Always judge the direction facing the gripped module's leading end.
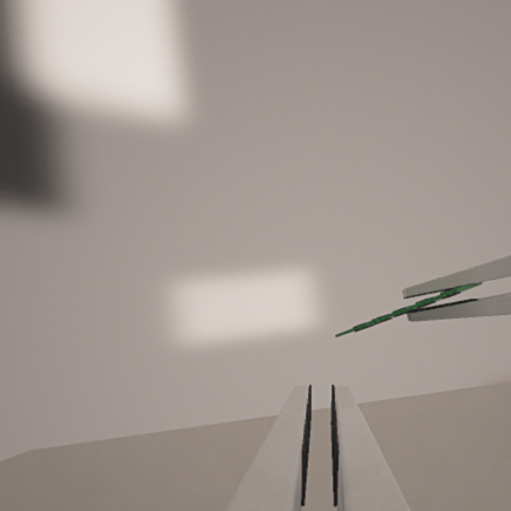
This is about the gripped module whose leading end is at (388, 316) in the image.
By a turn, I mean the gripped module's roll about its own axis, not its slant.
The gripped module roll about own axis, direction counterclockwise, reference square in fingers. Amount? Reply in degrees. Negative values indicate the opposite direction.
11
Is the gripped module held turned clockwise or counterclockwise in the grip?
counterclockwise
